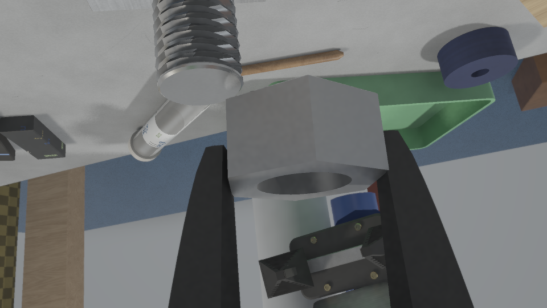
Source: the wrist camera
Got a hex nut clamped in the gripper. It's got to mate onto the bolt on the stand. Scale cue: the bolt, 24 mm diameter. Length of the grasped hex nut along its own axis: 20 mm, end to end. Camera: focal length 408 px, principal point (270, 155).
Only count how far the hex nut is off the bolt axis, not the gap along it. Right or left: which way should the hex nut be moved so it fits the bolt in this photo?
left
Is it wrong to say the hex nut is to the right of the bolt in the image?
No
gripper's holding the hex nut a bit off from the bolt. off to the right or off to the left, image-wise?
to the right
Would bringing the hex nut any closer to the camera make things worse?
No
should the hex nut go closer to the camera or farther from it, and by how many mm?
closer to the camera, 4 mm
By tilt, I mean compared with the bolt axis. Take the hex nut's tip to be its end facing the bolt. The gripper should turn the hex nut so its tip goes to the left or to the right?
So the tip goes to the left.
